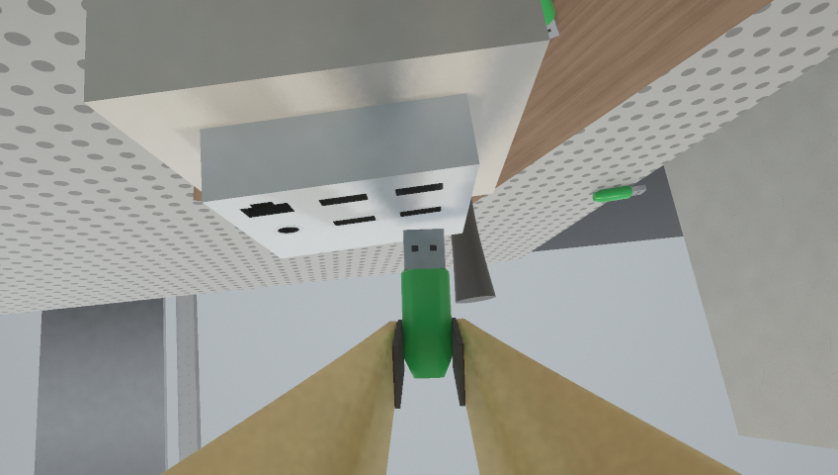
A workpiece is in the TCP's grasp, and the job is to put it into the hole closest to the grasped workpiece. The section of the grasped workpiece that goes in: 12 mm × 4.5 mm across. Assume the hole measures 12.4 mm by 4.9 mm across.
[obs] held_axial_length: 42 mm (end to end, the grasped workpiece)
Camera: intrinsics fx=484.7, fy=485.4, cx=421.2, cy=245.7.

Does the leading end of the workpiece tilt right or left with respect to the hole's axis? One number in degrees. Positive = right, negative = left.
6

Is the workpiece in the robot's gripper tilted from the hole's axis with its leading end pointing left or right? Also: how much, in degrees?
6° right

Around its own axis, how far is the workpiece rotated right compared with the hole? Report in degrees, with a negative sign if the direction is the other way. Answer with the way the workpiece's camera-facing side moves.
0
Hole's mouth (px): (420, 211)
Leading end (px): (423, 230)
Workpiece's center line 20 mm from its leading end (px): (426, 298)
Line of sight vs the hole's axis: 72°
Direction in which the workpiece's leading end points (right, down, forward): [-0.04, -0.98, 0.19]
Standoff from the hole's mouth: 6.3 mm
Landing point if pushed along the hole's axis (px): (420, 210)
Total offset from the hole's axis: 1.0 mm
